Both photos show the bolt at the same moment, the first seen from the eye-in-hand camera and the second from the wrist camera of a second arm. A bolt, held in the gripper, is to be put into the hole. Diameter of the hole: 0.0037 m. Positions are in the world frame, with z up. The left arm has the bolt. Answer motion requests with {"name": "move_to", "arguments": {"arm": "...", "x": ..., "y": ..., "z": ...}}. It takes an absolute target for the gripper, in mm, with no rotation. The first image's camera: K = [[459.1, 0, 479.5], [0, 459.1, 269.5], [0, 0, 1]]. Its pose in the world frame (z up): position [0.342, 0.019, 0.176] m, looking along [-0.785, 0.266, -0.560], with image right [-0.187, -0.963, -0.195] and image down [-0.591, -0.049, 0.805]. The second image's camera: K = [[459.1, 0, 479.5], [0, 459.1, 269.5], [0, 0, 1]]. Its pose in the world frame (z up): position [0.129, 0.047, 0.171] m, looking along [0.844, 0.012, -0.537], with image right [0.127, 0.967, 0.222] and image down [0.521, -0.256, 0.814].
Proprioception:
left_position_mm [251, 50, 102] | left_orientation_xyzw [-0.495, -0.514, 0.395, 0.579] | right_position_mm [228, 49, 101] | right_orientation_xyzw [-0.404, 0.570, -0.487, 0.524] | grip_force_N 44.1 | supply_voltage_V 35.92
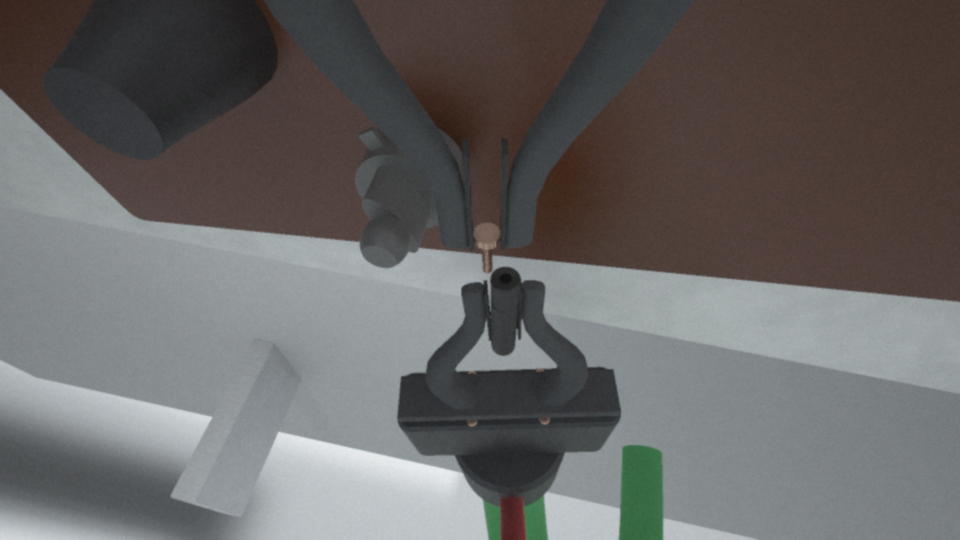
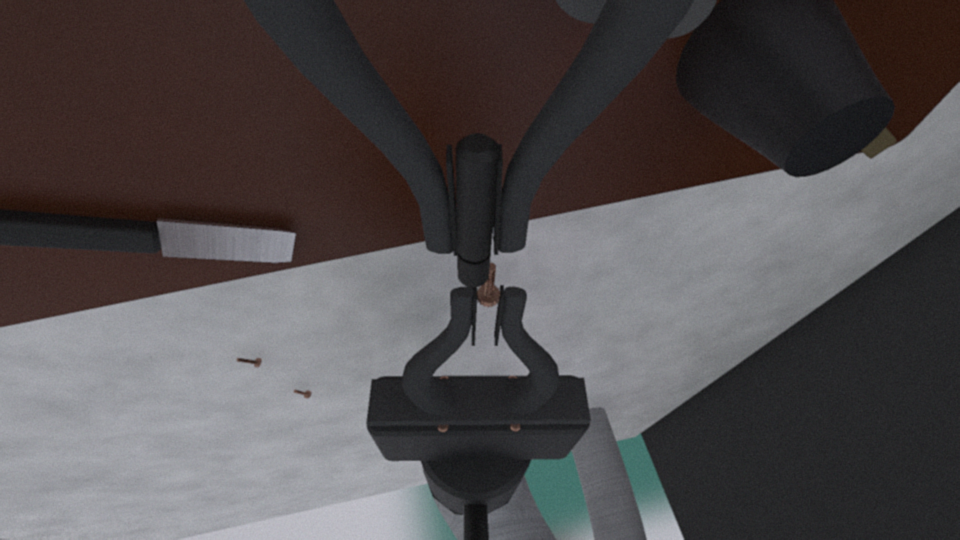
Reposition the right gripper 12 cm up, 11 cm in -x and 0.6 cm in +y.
{"name": "move_to", "arguments": {"arm": "right", "x": 118, "y": 55, "z": 221}}
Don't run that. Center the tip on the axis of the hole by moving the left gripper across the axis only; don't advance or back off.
{"name": "move_to", "arguments": {"arm": "left", "x": 250, "y": 45, "z": 104}}
